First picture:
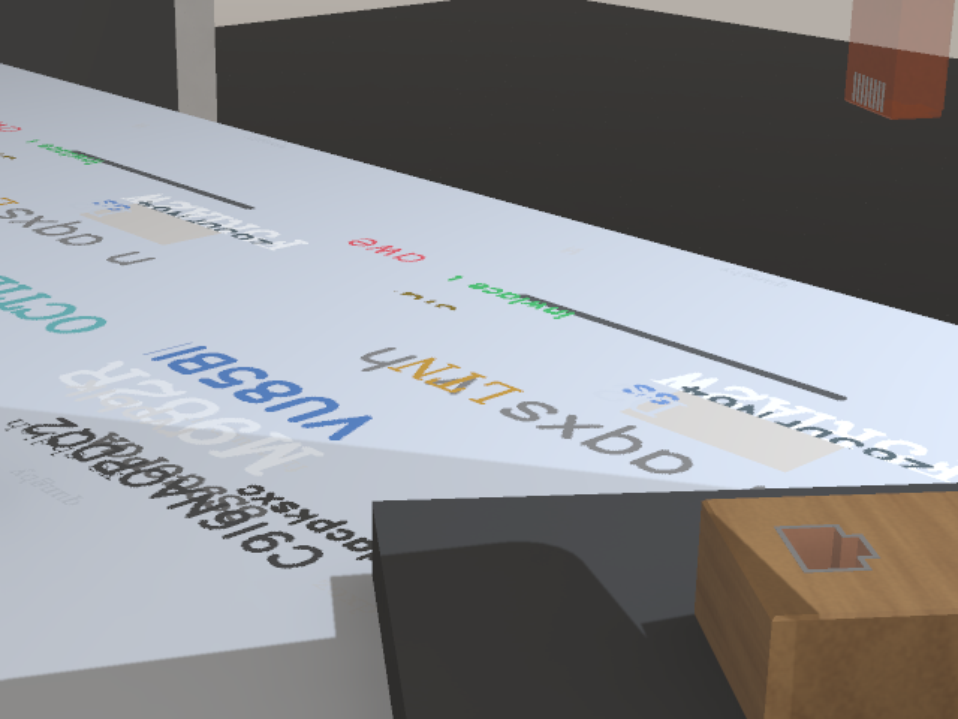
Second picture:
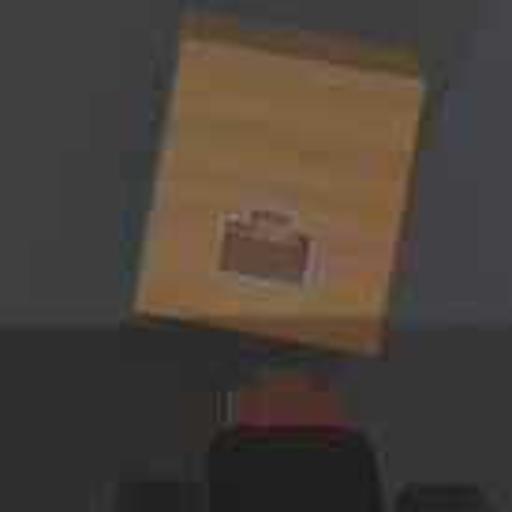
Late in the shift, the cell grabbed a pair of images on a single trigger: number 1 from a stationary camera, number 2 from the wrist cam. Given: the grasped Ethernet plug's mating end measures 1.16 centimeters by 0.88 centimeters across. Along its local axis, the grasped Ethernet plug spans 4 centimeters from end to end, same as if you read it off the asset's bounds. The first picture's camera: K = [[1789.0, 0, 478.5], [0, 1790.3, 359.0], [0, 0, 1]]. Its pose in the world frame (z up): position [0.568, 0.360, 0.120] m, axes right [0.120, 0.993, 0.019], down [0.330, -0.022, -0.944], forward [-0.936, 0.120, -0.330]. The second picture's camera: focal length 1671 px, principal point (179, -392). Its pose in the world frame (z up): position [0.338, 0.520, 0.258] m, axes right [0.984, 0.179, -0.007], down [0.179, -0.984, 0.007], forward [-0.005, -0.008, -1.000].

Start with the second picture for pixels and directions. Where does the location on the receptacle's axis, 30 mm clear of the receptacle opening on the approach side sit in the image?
(275, 347)
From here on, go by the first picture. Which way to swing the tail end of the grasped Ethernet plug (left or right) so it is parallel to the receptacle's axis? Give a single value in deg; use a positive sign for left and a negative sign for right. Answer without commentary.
0
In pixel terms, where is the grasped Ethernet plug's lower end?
(891, 109)
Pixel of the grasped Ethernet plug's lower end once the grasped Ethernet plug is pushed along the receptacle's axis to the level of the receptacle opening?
(850, 542)
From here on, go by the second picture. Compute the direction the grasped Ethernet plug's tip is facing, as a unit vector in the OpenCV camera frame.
[0.01, -0.01, 1.00]
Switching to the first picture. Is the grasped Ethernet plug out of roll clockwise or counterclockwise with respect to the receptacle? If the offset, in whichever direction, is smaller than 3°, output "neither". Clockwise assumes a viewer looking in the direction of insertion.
Counterclockwise
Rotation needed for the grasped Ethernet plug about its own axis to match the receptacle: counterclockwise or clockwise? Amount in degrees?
10° clockwise
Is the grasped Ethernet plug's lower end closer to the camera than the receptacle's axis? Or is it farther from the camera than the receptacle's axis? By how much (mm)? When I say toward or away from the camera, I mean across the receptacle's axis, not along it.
3 mm farther
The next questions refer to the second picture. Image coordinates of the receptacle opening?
(264, 252)
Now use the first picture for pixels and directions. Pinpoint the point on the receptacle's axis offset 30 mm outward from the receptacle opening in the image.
(841, 327)
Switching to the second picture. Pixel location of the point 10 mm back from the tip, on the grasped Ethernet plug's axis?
(287, 466)
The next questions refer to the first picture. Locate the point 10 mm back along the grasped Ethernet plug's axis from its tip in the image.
(899, 25)
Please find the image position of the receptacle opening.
(821, 547)
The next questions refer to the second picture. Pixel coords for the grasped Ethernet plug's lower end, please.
(282, 418)
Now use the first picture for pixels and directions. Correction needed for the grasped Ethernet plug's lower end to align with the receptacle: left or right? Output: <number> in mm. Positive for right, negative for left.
-4
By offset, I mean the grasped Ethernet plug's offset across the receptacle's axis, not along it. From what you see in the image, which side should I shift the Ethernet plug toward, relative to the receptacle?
The left
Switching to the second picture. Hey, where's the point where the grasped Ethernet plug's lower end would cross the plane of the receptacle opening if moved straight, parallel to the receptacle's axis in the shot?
(260, 221)
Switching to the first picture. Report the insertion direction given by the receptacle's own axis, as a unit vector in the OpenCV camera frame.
[-0.02, 0.94, 0.33]
